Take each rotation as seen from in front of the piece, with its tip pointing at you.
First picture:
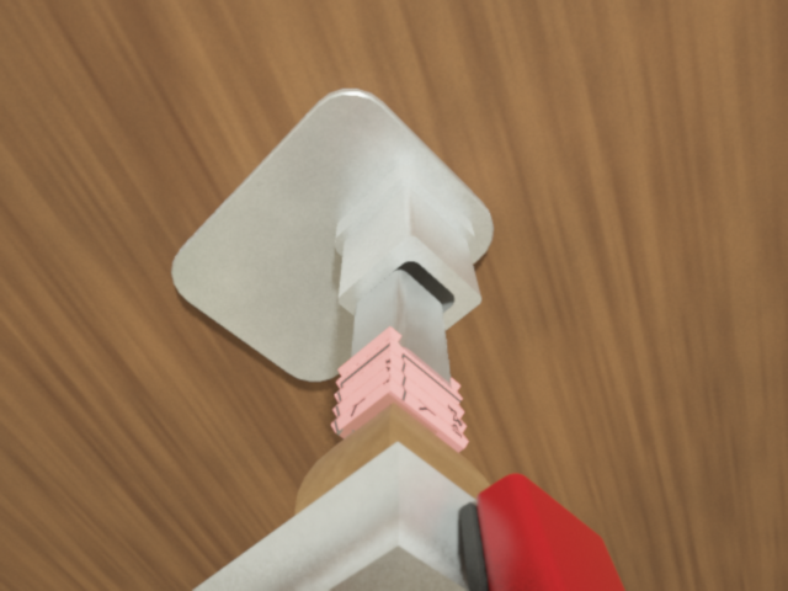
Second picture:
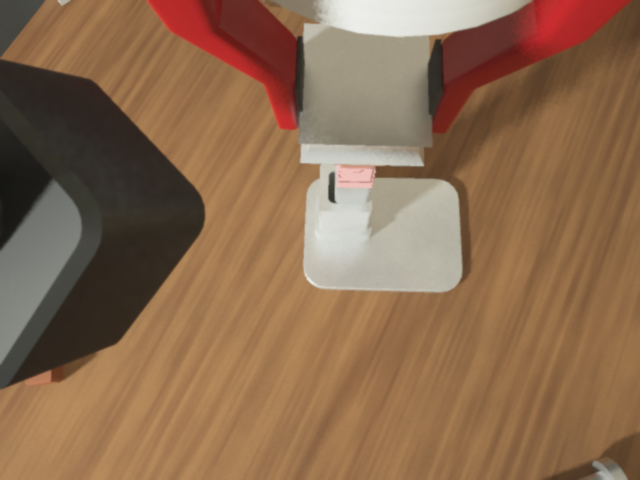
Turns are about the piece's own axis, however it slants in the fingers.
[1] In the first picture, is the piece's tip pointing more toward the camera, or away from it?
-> Away

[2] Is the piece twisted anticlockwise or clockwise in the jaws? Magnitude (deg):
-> 0°
